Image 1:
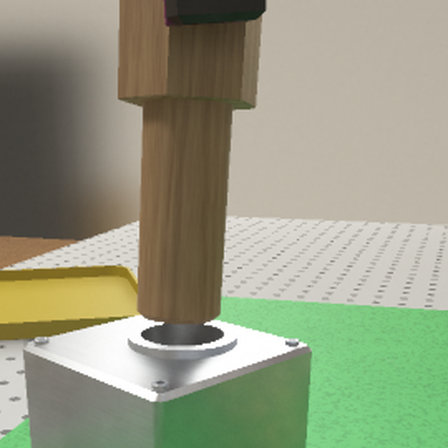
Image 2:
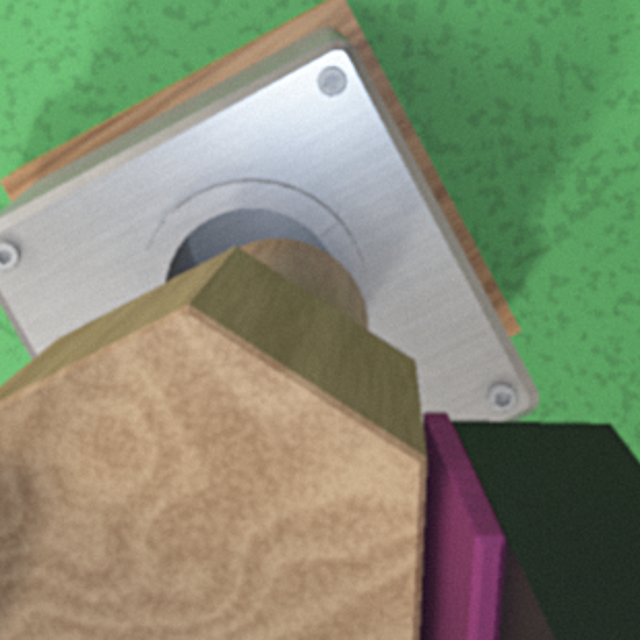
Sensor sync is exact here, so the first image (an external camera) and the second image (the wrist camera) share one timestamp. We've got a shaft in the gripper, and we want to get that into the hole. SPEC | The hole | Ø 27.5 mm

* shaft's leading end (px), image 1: (178, 317)
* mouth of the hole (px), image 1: (182, 333)
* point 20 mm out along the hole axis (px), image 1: (182, 272)
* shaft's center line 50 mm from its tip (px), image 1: (185, 151)
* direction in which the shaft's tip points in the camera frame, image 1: [-0.04, 0.96, 0.28]
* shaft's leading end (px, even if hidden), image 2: (281, 323)
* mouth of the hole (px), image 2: (252, 294)
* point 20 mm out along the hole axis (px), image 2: (248, 331)
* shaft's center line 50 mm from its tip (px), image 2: (244, 414)
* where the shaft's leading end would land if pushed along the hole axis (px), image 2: (281, 311)
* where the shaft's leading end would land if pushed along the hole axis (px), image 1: (178, 338)
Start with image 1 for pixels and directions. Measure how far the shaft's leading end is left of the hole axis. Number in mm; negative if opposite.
1.3
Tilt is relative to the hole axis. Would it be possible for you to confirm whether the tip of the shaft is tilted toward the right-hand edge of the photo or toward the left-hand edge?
It is tilted toward the left-hand edge.
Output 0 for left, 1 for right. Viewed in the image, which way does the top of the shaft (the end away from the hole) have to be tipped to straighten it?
0
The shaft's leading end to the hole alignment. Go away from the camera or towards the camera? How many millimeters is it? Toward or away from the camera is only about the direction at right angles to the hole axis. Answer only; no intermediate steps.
away, 5.0 mm
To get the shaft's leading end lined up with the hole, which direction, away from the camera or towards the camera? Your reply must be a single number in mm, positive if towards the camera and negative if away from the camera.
-5.0
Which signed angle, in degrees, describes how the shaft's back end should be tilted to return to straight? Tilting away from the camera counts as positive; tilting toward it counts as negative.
-5°
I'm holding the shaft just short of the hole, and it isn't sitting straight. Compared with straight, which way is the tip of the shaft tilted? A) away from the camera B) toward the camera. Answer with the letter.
B
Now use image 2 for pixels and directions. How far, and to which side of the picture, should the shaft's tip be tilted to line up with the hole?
5° to the left
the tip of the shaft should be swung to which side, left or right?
left
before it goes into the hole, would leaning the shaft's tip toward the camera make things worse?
no
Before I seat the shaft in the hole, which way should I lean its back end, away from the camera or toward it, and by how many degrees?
Away from the camera, by 4 degrees.
